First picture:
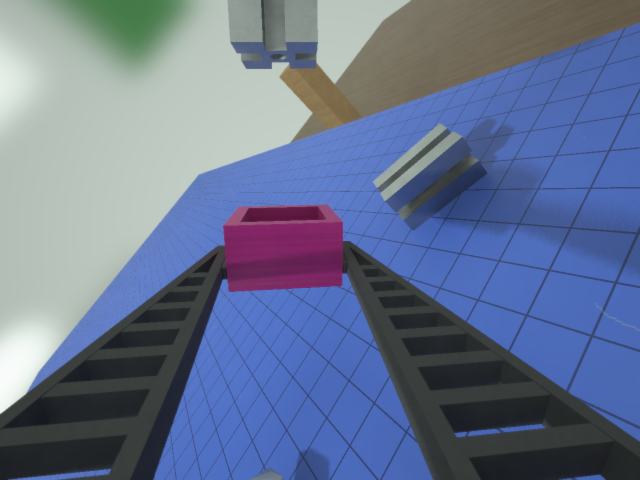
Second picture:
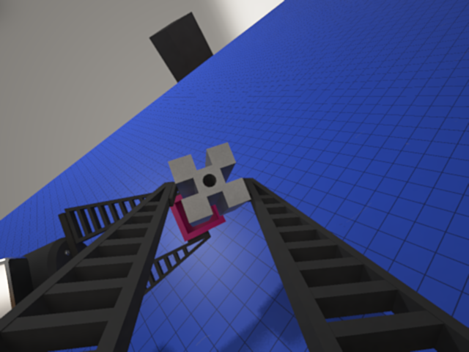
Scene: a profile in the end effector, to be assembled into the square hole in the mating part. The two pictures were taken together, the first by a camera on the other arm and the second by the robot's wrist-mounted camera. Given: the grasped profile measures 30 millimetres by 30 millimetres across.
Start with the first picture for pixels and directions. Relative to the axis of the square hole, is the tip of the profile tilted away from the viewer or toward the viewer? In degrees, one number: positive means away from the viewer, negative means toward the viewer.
-3.0
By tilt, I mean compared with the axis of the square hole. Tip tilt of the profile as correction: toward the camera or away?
As correction, the tip should be tilted 3.0° away from the camera.
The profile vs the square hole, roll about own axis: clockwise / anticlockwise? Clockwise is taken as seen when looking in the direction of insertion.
clockwise
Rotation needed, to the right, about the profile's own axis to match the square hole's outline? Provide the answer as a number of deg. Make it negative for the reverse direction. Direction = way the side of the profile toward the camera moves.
4.3
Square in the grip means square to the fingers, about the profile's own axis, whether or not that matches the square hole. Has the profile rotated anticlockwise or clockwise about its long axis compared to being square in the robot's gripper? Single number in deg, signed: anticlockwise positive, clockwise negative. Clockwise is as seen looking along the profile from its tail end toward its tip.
17.5
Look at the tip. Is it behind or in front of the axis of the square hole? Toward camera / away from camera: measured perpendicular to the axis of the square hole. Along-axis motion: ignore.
behind
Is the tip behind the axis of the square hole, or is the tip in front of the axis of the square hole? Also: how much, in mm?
behind, 11.3 mm
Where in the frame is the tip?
(278, 56)
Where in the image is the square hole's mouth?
(283, 213)
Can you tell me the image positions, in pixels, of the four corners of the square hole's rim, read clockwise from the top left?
(248, 208), (317, 206), (327, 219), (240, 222)
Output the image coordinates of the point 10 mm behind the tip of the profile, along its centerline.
(277, 28)
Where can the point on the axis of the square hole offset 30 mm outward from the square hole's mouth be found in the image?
(281, 134)
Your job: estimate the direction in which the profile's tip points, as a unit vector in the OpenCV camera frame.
[0.01, 0.98, 0.19]
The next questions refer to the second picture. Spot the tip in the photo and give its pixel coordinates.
(206, 197)
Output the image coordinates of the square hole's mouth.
(196, 211)
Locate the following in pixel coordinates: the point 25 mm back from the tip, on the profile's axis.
(207, 191)
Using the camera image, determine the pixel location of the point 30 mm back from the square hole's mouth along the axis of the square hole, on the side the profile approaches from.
(194, 208)
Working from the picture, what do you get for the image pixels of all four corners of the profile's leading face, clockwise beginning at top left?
(177, 184), (219, 170), (234, 210), (192, 226)
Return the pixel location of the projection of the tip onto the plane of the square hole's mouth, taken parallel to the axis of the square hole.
(207, 205)
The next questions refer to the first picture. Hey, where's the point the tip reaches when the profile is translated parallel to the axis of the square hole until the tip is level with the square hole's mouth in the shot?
(283, 208)
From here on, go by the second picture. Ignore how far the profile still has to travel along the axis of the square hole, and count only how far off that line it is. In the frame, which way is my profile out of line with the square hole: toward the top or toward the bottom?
top
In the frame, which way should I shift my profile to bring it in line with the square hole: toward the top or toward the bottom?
bottom
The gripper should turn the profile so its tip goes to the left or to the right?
So the tip goes to the right.
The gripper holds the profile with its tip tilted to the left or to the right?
The tip is tilted to the left.
